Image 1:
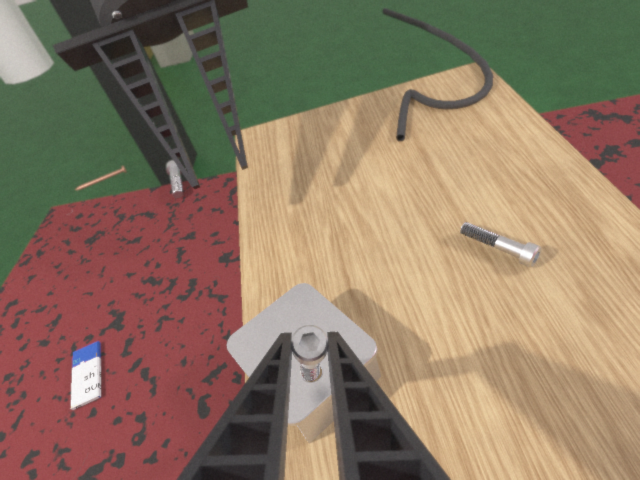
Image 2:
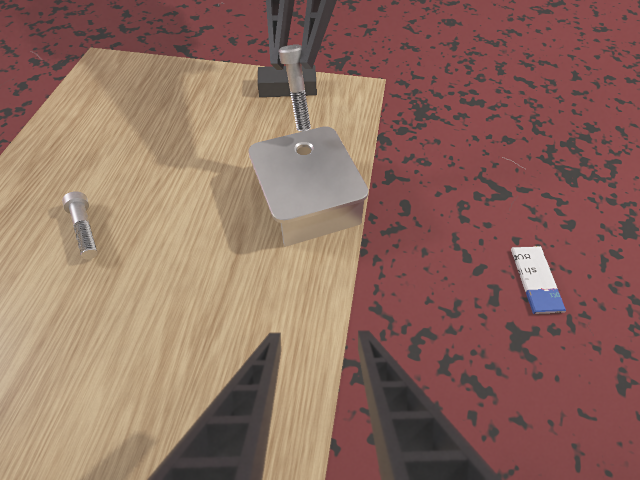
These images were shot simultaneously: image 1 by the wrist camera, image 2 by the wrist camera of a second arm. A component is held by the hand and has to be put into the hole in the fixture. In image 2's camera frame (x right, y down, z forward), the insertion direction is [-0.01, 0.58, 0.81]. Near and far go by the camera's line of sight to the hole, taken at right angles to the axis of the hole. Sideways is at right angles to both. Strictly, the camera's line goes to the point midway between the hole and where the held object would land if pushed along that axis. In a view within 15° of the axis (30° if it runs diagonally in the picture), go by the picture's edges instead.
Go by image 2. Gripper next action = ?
Swing the component's top 6° to the right and 19° nearer to the camera, pivoting on its tip. Move the component 1 mm to the left and 5 mm nearer to the camera. Then push it straight in.
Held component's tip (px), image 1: (310, 371)
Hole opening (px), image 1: (311, 371)
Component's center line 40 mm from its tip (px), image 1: (309, 344)
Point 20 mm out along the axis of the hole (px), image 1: (300, 347)
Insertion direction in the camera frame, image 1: [0.22, 0.68, 0.70]
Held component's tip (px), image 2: (303, 128)
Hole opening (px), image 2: (303, 148)
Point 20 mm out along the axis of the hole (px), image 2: (302, 119)
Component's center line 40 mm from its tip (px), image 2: (291, 52)
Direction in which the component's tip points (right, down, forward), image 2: [0.12, 0.81, 0.57]
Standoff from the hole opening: 9 mm
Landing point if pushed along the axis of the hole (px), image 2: (304, 141)
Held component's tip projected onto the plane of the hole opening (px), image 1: (315, 382)
